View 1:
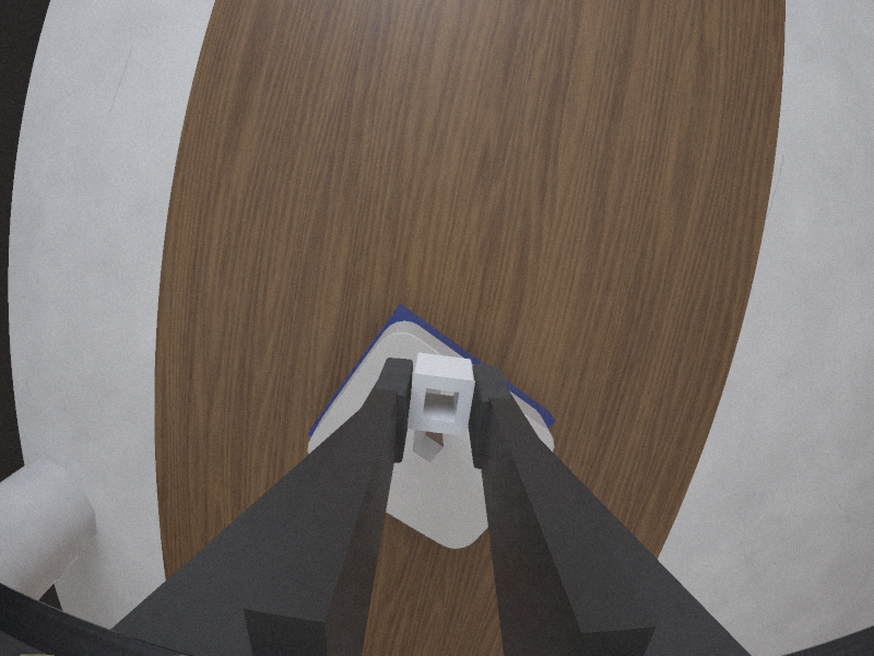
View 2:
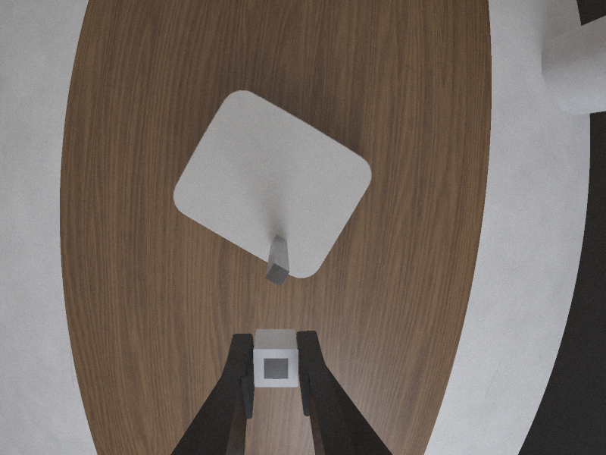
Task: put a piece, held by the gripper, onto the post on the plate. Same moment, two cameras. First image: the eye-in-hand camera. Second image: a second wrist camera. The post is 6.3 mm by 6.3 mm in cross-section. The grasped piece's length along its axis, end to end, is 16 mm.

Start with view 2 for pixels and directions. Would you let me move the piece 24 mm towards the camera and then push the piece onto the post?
Not yet. Swing the piece's tail end 2° away from the camera, pivoting on its leading end. Turn it 29° clockwise, as seen from its tail end. Then make that move, and slide it straight on.

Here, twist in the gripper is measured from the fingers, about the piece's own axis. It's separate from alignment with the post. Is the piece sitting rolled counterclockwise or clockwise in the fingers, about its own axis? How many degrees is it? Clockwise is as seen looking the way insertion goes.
clockwise, 3°
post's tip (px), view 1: (428, 449)
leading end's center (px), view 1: (441, 380)
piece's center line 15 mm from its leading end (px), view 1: (440, 403)
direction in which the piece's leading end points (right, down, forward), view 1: [0.01, -0.25, 0.97]
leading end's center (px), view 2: (275, 346)
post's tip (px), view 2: (277, 274)
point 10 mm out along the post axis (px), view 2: (277, 283)
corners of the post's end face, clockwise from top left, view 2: (274, 262), (289, 271), (280, 286), (265, 278)
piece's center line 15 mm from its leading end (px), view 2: (276, 366)
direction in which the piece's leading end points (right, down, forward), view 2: [-0.09, -0.11, 0.99]
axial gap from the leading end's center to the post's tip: 9 mm
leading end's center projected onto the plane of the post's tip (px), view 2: (275, 335)
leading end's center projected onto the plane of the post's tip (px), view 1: (440, 370)

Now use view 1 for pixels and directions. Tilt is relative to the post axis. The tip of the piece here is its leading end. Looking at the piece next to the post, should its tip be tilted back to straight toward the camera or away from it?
Its tip should be tilted back away from the camera.
